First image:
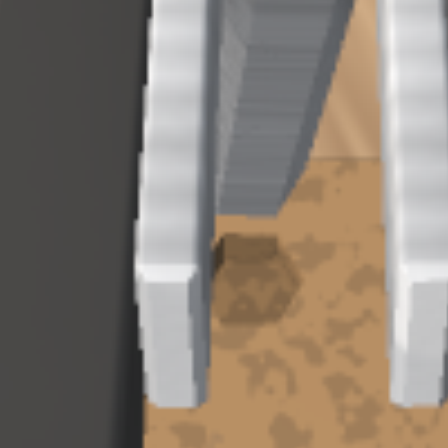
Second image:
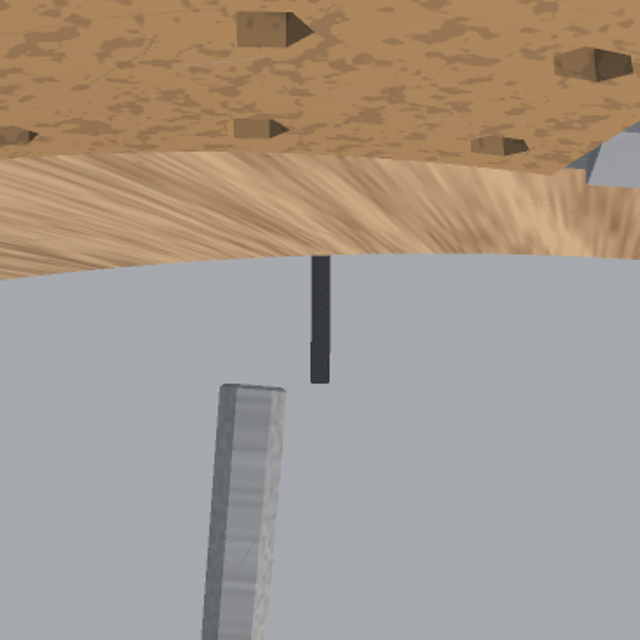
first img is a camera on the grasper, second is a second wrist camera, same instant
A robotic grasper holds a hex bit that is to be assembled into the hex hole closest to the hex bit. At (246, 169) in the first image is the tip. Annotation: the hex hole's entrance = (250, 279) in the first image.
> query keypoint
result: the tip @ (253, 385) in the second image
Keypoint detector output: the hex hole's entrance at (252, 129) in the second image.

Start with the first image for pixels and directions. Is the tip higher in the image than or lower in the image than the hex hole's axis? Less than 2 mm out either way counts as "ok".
ok
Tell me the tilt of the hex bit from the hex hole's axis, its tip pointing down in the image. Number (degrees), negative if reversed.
0
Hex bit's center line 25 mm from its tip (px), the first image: (275, 31)
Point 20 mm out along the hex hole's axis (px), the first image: (250, 208)
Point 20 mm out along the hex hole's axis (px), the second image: (251, 299)
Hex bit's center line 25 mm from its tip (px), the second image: (236, 604)
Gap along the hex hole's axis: 29.6 mm
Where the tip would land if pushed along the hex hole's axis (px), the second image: (255, 128)
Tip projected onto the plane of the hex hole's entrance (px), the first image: (246, 281)
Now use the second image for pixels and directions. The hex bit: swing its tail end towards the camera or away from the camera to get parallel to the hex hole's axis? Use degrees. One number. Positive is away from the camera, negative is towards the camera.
0
